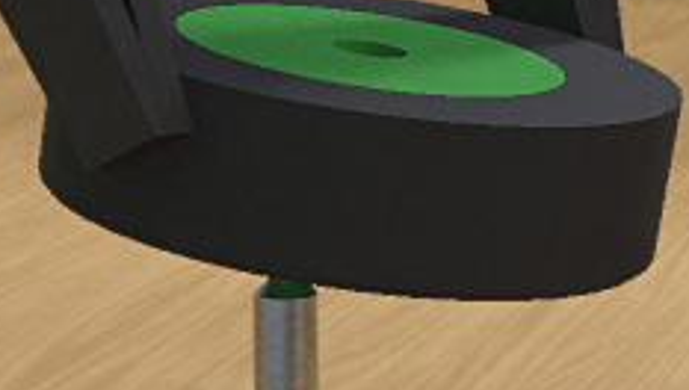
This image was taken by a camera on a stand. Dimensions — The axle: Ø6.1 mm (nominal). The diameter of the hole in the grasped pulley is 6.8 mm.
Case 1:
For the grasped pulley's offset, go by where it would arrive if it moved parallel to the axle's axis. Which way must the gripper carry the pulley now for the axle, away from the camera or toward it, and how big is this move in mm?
Away from the camera, 9.8 mm.
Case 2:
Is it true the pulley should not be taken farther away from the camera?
No
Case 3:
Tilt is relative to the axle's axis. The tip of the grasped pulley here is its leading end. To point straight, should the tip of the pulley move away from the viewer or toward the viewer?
toward
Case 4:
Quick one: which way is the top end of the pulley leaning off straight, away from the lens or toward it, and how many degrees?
Toward the lens, 3°
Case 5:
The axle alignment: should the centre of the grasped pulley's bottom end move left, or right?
left
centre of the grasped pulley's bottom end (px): [344, 215]
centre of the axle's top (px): [285, 279]
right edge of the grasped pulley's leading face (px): [651, 257]
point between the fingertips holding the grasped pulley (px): [373, 127]
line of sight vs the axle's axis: 79°
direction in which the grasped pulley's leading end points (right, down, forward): [-0.12, 0.94, 0.33]
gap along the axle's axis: 7.7 mm
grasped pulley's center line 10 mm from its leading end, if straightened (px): [344, 105]
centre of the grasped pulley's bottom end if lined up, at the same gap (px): [284, 198]
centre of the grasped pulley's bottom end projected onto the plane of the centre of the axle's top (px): [344, 299]
